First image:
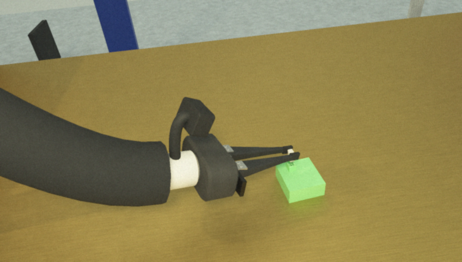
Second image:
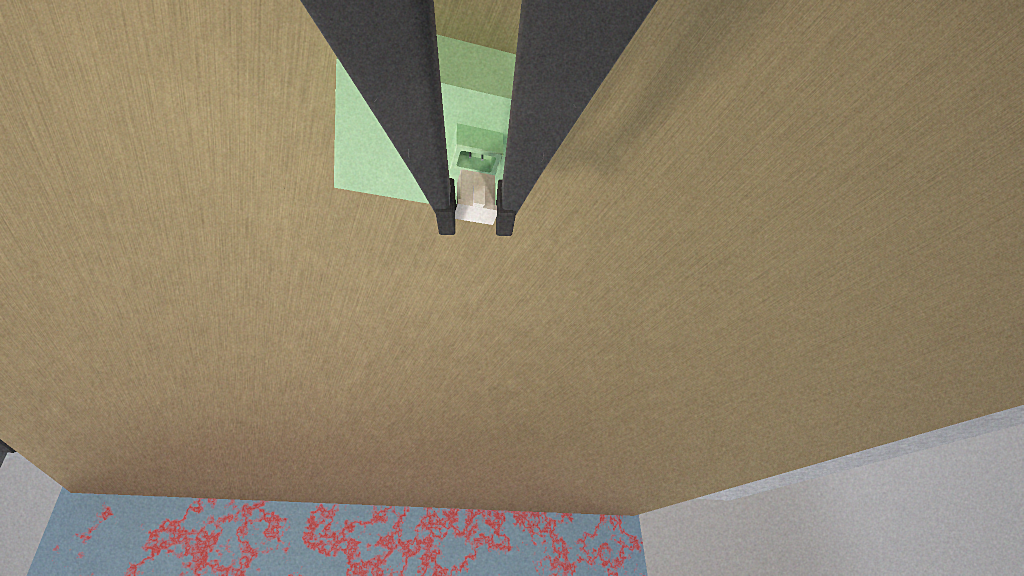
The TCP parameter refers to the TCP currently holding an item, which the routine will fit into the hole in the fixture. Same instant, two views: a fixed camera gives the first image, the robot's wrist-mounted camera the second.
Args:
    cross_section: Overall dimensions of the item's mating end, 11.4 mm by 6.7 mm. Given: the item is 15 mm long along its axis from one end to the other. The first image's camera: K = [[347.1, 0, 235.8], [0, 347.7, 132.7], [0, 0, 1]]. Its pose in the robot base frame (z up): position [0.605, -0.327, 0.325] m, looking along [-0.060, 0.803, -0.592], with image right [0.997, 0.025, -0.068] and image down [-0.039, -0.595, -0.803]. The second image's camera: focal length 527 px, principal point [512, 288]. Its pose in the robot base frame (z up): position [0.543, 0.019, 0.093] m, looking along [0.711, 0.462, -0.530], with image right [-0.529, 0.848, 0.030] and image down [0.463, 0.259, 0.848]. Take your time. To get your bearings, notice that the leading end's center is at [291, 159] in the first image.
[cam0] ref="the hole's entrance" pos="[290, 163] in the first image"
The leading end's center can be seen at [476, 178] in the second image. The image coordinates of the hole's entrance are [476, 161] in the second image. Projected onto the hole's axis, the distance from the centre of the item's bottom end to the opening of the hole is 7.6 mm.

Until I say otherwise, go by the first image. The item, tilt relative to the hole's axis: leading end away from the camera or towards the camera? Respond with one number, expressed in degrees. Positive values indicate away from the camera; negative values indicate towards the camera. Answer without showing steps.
0
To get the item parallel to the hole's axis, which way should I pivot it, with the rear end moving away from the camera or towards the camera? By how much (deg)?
0 degrees
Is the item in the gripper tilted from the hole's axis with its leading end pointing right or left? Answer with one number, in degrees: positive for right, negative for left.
0
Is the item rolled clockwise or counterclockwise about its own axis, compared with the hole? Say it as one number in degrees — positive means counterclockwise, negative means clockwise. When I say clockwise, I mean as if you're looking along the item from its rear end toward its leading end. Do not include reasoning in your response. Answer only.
0
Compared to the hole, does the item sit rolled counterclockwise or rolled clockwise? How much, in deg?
0 degrees
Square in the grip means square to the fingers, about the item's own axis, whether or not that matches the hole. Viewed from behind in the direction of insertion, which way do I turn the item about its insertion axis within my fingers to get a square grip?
Anticlockwise
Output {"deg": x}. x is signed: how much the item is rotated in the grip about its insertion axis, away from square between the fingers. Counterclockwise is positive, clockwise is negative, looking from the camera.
{"deg": -13}
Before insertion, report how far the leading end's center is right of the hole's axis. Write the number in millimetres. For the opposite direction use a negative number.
0
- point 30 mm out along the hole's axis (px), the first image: [291, 148]
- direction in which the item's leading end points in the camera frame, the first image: [0.07, 0.80, 0.59]
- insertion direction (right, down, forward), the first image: [0.07, 0.80, 0.59]
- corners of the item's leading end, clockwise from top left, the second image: [461, 168], [495, 174], [490, 188], [456, 182]
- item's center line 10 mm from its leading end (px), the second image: [475, 201]
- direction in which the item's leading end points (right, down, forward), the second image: [-0.03, -0.85, 0.53]
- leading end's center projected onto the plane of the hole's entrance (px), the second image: [476, 161]
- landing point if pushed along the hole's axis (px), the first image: [290, 163]
